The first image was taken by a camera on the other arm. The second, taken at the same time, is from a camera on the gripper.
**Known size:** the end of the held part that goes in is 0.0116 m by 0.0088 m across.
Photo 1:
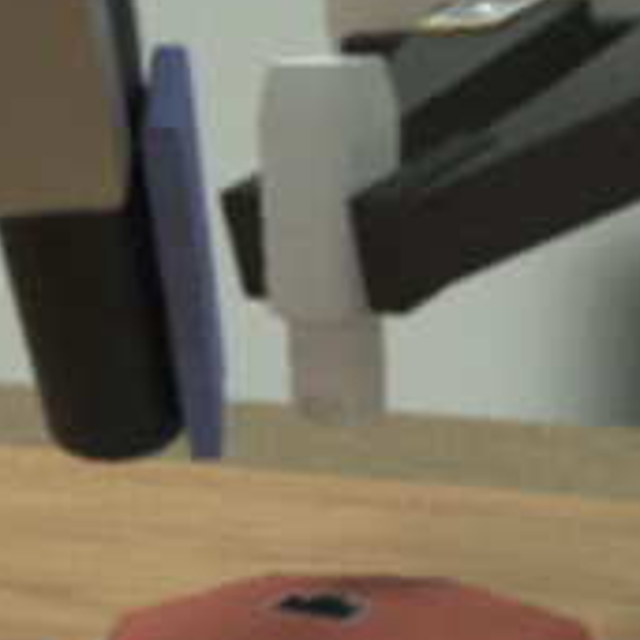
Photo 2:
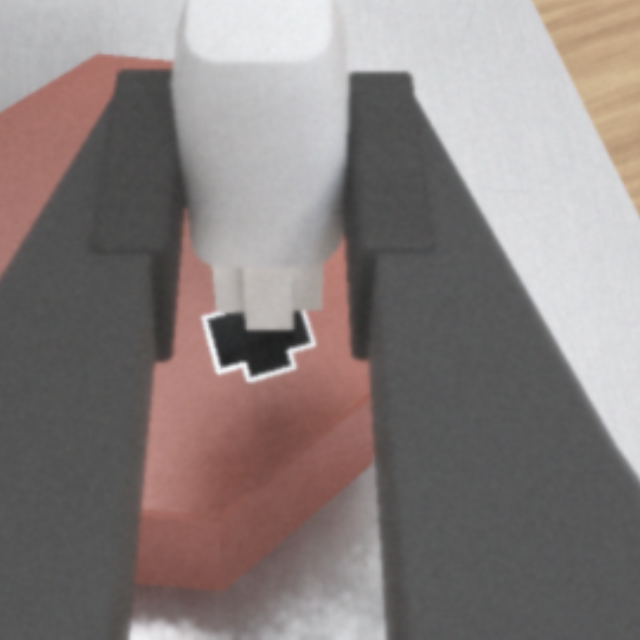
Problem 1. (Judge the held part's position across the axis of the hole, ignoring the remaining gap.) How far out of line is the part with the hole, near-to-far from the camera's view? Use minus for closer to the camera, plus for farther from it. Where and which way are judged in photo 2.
-5.9 mm

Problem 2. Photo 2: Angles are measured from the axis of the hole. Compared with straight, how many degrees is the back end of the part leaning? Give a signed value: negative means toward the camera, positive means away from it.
+5°

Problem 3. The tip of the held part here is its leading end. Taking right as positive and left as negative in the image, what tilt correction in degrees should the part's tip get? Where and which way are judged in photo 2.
-2°

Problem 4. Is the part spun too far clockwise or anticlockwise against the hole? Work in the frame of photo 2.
clockwise

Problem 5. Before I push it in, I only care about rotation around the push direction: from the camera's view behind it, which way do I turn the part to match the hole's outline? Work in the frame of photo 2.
Counterclockwise

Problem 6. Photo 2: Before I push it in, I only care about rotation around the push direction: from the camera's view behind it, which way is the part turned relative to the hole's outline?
Clockwise

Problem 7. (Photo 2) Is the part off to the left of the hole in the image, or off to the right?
It's off to the right.

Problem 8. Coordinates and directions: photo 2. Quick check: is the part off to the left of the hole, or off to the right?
It's off to the right.
